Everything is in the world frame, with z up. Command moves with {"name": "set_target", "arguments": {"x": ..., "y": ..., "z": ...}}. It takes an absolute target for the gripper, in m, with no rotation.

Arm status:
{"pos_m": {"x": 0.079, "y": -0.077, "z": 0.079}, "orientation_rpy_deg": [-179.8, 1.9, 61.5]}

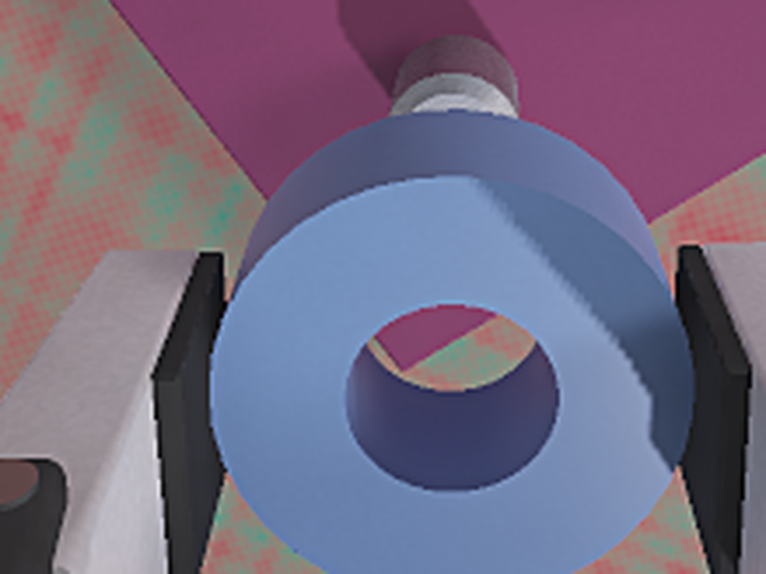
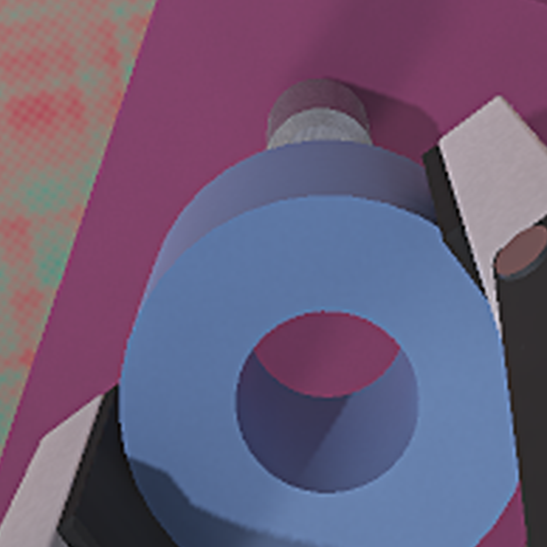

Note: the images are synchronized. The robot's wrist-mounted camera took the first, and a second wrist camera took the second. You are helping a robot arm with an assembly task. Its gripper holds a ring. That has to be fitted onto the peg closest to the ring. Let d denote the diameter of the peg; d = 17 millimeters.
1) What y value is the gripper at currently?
-0.077
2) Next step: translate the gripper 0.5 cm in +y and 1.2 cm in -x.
{"name": "set_target", "arguments": {"x": 0.067, "y": -0.072, "z": 0.079}}
